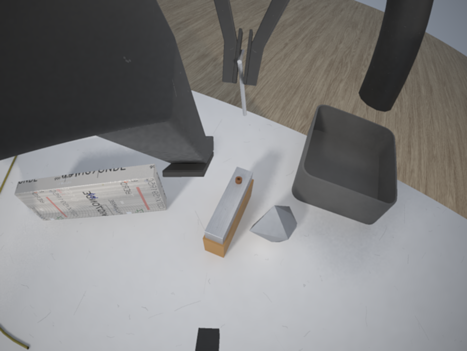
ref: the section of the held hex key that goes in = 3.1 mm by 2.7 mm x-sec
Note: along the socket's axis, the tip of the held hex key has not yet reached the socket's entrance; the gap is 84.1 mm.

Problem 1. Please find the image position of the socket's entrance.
(238, 178)
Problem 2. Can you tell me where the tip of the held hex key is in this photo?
(244, 115)
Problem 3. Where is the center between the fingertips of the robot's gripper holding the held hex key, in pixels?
(239, 83)
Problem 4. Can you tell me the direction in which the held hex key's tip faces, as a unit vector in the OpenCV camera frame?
[0.10, 0.61, 0.78]
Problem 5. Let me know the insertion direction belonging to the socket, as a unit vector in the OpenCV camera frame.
[-0.04, 0.56, 0.83]
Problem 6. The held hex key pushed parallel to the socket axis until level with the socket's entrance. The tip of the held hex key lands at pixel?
(238, 178)
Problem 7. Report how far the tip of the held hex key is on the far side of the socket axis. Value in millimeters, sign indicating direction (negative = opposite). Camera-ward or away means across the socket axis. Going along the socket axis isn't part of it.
0
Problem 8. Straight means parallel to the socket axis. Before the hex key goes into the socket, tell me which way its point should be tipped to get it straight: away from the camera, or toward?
Away
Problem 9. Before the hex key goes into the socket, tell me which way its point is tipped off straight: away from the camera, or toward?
Toward
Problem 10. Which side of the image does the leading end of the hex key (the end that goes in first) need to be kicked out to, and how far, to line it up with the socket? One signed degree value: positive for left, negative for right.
8°
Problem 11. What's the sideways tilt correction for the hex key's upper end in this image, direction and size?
Right, 8°
